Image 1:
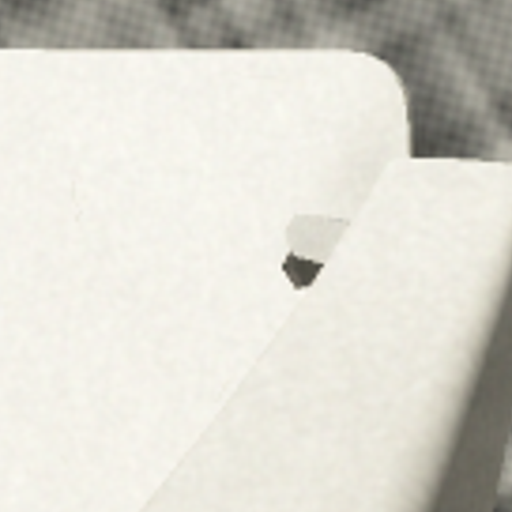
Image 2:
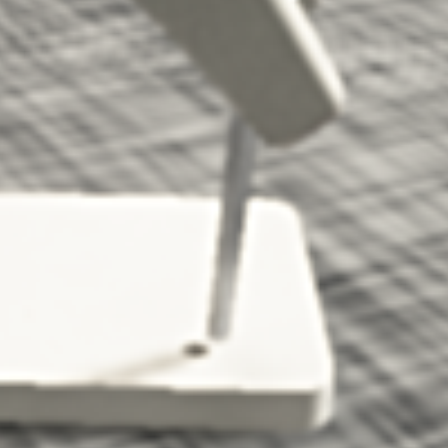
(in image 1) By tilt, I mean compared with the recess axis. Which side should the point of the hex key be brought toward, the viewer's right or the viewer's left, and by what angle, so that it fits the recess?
The viewer's right, 21°

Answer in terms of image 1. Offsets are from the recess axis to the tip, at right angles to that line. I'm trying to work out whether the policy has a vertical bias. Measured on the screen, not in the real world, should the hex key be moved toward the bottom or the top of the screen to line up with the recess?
Bottom
